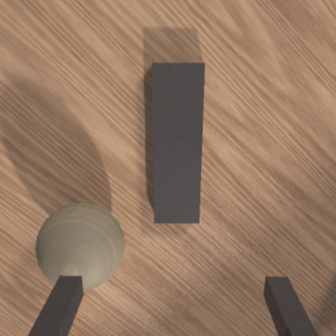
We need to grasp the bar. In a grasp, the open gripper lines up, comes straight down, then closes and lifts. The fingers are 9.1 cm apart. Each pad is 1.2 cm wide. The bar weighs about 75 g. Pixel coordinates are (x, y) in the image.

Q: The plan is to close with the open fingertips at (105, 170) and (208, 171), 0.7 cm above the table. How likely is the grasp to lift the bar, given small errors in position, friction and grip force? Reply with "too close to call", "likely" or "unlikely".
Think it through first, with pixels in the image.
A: Way in: clear.
The fingers overlap it by 0.7 cm from their tips.
Width at the pads: 4.2 cm
Once gripped, the pads press on it about 10° from head-on.
Weight: about 75 g
Center of mass: (177, 147), 2.1 cm horizontally from the middle of where it's gripped
The pads can hold that.
Answer: likely
